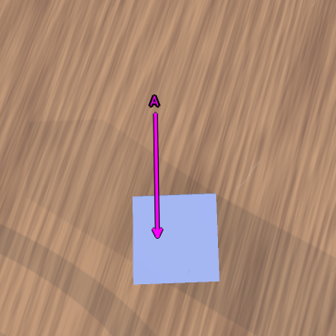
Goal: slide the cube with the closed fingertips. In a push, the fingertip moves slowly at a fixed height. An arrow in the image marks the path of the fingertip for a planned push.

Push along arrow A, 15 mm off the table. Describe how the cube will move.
It slides, and turns counterclockwise by about 45° (seen from above).
